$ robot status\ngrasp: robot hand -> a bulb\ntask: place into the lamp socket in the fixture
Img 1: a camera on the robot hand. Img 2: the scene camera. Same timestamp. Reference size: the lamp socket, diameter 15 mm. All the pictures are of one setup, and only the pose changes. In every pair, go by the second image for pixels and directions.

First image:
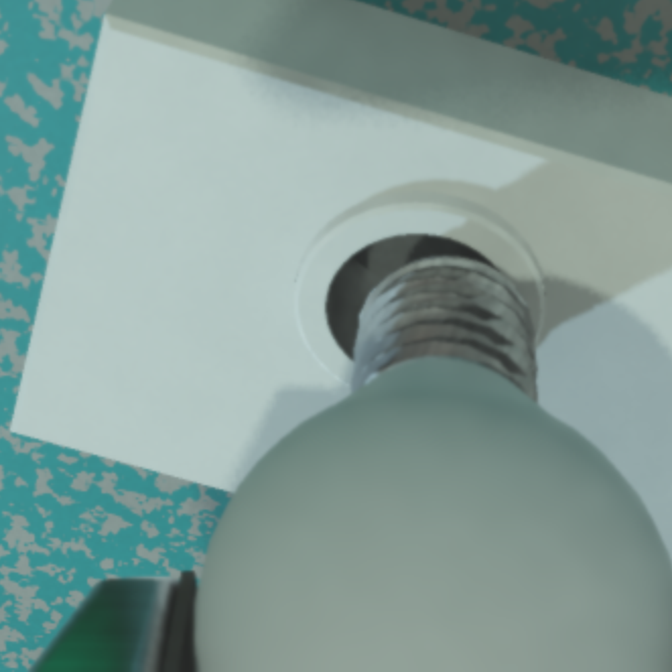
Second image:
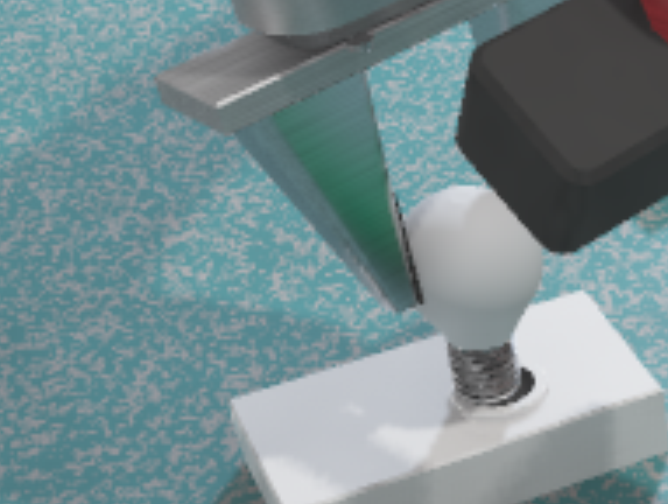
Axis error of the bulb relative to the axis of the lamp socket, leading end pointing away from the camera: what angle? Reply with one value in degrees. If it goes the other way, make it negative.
1
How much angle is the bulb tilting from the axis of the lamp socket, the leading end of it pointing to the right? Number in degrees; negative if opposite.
-2
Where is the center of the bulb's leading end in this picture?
(487, 385)
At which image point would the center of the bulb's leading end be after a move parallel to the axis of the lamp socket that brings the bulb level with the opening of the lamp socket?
(488, 388)

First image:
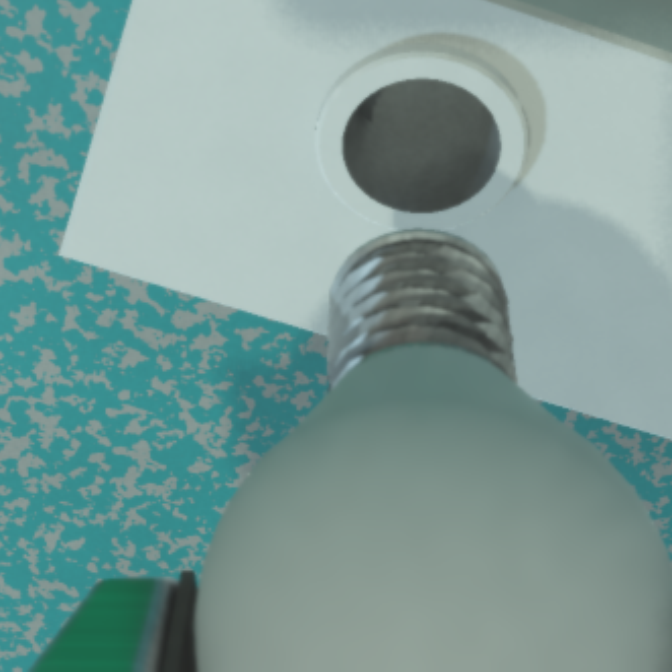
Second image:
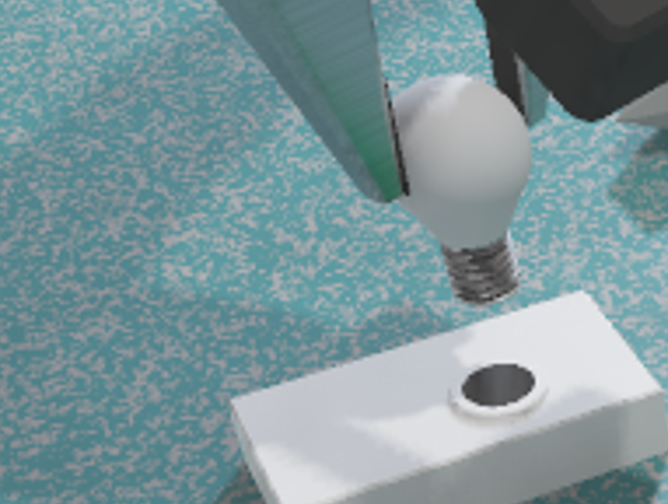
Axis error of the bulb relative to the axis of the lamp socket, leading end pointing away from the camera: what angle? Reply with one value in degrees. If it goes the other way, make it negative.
0
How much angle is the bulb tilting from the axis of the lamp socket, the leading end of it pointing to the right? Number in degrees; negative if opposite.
2
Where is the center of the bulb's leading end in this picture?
(487, 288)
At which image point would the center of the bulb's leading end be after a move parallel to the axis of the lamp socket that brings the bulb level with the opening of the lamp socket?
(506, 386)

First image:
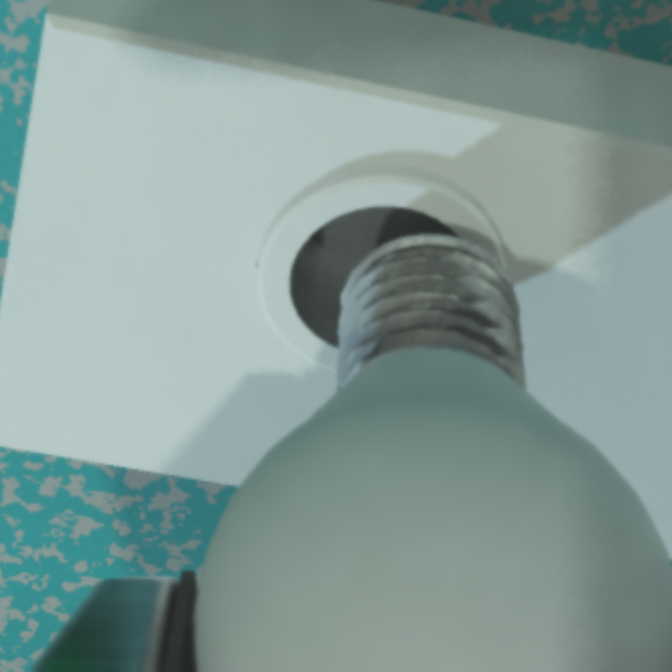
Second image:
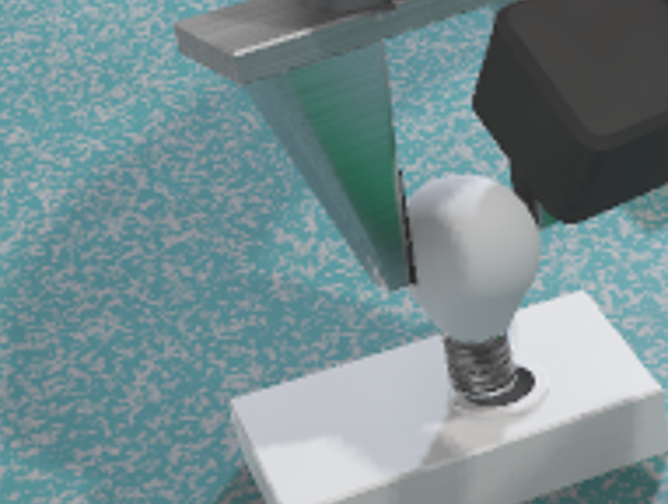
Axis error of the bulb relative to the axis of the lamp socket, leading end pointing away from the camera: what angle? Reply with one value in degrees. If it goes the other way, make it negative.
-3
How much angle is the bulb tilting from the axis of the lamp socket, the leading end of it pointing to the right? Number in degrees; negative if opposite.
-3
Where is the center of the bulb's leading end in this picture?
(483, 381)
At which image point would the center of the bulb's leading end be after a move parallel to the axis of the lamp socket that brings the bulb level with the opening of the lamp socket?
(485, 393)

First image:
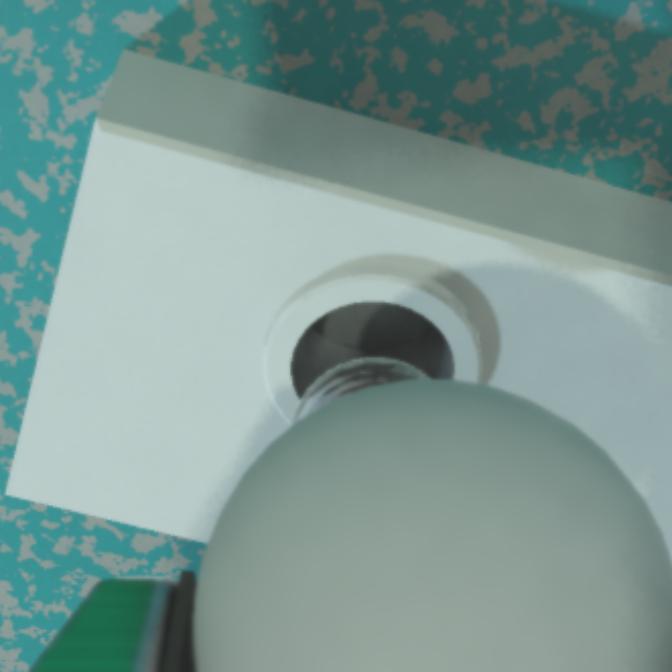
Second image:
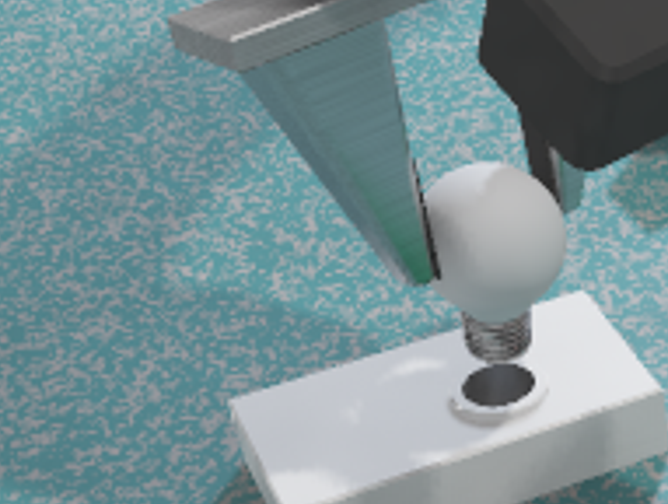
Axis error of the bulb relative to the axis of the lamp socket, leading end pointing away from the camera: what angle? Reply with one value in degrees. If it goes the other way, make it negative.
18
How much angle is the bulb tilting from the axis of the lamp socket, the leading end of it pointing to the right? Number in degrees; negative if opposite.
-4
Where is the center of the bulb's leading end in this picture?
(498, 339)
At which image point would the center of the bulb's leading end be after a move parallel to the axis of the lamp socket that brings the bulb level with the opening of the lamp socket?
(507, 389)
